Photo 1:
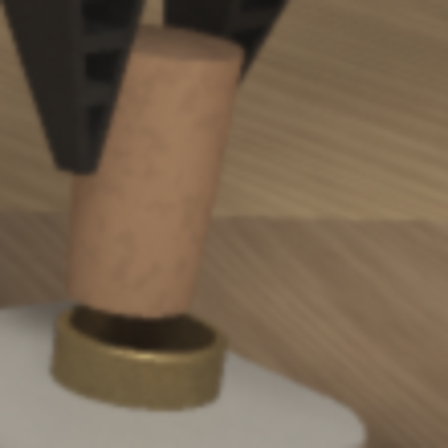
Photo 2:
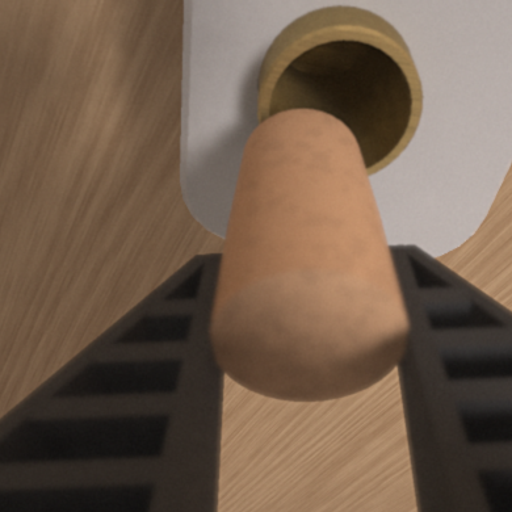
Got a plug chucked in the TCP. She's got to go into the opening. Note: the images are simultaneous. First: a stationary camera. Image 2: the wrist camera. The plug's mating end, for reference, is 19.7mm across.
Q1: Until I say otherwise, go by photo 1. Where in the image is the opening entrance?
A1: [142, 328]

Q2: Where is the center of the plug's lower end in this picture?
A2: [128, 296]

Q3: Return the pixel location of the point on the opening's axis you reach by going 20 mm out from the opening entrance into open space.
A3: [163, 183]

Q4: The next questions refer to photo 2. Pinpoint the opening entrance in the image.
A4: [340, 113]

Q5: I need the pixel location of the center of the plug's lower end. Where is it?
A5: [301, 164]

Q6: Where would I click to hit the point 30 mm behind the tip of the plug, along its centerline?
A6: [308, 309]

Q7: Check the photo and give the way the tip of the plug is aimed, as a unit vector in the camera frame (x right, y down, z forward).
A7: [-0.02, -0.72, 0.69]

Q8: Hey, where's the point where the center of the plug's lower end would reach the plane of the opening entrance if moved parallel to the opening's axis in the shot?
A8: [301, 159]

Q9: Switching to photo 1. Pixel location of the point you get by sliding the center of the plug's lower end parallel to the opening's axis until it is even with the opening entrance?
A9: [126, 306]

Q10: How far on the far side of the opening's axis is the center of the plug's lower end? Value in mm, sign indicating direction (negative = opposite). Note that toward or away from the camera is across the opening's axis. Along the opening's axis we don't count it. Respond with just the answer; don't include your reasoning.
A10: +8.7

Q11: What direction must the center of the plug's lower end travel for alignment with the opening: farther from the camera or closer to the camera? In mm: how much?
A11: Closer, 8.7 mm

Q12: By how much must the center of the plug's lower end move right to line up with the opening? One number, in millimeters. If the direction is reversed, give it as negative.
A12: +2.5

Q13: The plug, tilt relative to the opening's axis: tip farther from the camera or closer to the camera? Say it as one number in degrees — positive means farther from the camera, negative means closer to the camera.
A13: -1
